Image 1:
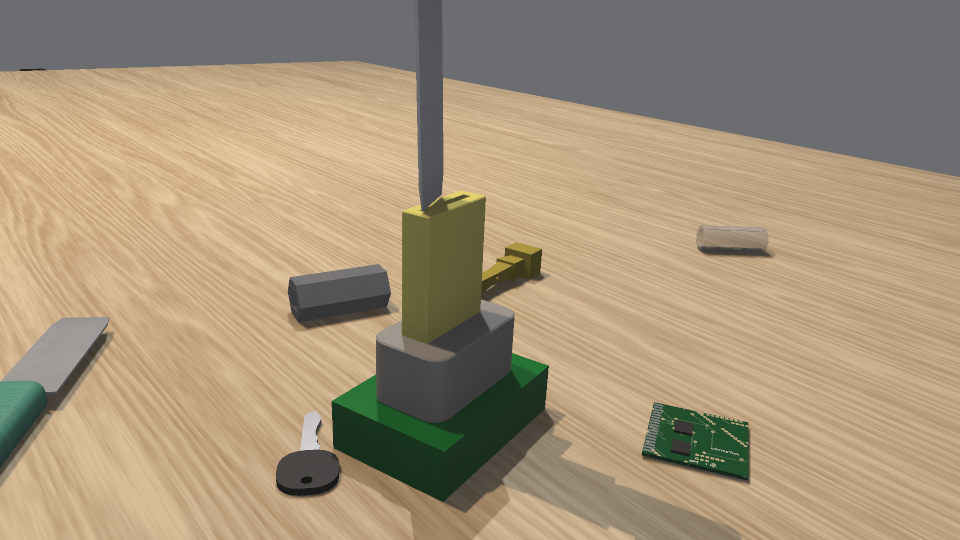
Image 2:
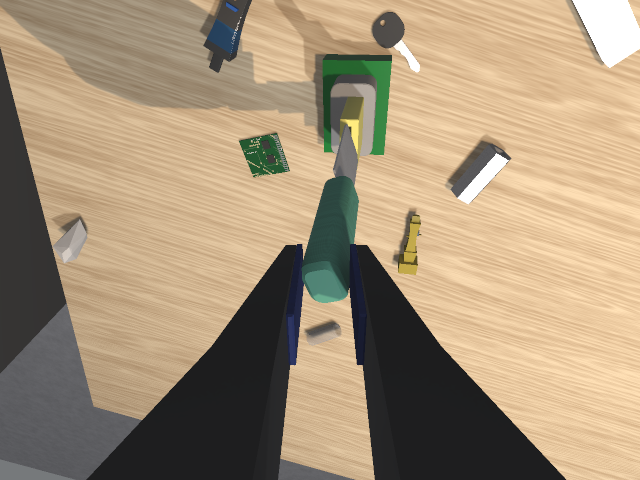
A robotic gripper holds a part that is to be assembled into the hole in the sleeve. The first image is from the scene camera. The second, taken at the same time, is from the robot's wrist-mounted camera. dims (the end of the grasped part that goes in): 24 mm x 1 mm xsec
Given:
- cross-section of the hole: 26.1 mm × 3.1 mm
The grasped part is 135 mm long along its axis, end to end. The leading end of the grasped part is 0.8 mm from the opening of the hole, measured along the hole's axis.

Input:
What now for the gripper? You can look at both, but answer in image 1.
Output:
Turn the part 19 deg clockwise, as seen from its rear end. Shift the part 4.7 mm right and 2.8 mm farther from the camera. Then push it straight in.
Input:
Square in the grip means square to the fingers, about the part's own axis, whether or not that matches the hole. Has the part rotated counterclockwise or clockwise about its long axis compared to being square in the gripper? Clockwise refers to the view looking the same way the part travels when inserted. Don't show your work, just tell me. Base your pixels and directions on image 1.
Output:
counterclockwise
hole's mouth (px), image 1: (445,202)
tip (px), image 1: (432,202)
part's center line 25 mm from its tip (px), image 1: (430,129)
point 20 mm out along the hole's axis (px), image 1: (447,145)
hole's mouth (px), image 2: (348,146)
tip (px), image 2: (352,139)
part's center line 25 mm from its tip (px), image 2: (349,155)
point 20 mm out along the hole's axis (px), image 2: (345,160)
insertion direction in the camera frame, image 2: [0.15, -0.60, 0.78]
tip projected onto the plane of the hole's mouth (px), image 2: (352,139)
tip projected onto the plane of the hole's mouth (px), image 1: (432,204)
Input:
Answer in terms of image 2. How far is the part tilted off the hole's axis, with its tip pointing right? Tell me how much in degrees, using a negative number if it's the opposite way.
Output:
-1
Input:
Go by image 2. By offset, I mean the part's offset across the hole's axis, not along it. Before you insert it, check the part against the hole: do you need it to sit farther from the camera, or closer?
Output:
Farther
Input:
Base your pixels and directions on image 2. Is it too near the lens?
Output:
Yes
